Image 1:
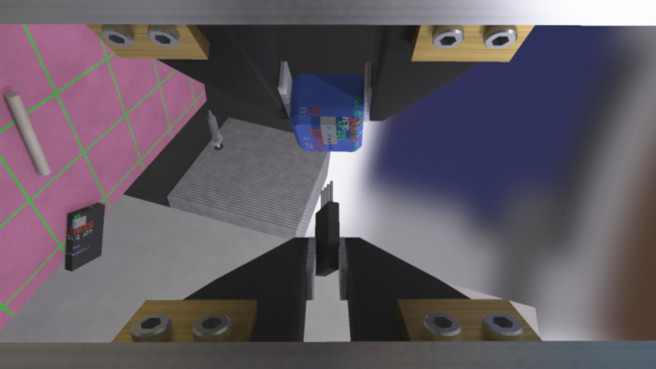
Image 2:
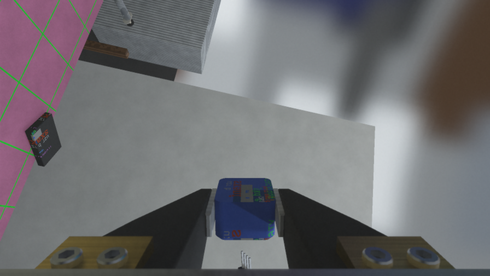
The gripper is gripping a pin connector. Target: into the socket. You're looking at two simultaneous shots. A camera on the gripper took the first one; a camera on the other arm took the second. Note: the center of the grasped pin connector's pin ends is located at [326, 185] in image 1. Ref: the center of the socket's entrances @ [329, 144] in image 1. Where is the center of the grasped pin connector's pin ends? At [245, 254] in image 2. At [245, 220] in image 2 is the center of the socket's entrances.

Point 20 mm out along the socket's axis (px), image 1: [326, 202]
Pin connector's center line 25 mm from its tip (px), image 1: [326, 263]
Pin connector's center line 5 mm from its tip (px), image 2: [246, 265]
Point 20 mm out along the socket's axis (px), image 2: [245, 262]
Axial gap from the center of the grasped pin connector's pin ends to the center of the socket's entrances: 15 mm
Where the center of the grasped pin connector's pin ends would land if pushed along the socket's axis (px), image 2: [245, 222]
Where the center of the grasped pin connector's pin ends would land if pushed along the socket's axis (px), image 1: [329, 142]
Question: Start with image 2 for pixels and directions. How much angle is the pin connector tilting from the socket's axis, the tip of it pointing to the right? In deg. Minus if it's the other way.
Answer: -3.6
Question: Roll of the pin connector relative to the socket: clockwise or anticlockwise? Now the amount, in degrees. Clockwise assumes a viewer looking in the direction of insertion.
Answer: Clockwise, 25.6 degrees
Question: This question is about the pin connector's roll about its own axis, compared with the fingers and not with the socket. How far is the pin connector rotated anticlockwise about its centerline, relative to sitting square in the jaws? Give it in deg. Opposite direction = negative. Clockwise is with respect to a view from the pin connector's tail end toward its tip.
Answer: -22.3
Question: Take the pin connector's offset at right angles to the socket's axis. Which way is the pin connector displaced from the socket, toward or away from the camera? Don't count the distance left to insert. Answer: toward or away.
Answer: toward
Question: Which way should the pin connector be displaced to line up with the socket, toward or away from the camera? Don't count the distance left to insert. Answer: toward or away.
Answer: away
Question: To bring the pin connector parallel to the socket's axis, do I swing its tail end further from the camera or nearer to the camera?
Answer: Further
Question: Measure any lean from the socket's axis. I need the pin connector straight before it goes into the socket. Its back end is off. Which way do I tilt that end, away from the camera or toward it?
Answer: Away from the camera.
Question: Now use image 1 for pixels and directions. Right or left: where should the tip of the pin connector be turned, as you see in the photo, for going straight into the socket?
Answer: right
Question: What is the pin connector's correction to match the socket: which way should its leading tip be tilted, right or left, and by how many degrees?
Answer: Right, 2.8 degrees
